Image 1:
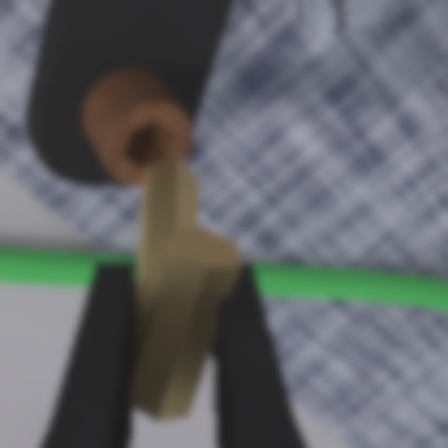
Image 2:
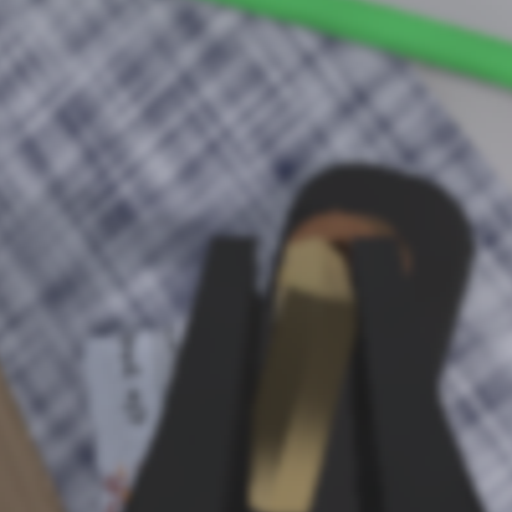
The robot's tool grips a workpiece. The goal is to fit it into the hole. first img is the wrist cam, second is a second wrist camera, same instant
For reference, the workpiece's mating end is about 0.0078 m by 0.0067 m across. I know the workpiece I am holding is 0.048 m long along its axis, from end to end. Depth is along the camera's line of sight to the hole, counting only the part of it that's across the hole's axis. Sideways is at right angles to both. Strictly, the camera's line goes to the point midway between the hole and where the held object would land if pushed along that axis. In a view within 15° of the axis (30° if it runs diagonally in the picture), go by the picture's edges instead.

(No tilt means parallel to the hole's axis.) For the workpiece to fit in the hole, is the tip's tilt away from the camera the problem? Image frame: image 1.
Yes
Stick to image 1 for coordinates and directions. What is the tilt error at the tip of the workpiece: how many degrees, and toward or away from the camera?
15° away from the camera
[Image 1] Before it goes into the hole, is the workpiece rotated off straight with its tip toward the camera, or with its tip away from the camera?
It's rotated with its tip away from the camera.
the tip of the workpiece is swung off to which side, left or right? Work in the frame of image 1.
right
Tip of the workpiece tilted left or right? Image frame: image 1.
Right
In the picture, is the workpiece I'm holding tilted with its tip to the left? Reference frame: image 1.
No
